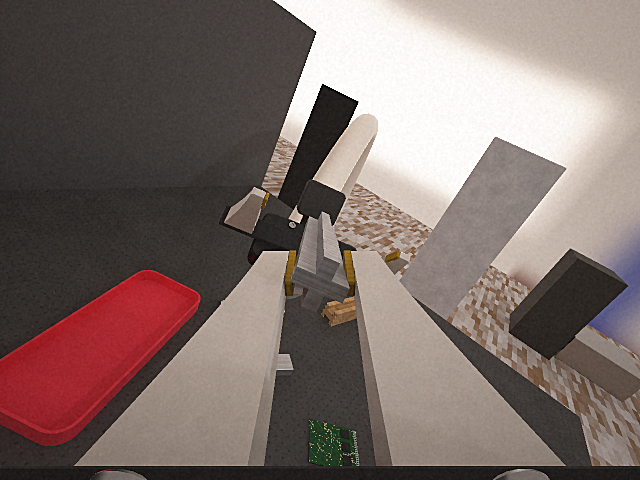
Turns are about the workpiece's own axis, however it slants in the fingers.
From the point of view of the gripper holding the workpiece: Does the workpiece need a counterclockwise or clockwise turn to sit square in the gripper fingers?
counterclockwise
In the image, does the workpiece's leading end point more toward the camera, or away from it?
away
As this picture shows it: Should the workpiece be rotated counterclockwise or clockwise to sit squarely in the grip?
counterclockwise
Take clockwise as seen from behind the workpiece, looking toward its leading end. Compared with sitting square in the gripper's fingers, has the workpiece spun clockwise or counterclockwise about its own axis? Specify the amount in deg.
clockwise, 24°
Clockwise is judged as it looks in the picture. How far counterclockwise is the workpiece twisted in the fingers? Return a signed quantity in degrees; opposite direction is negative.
-24
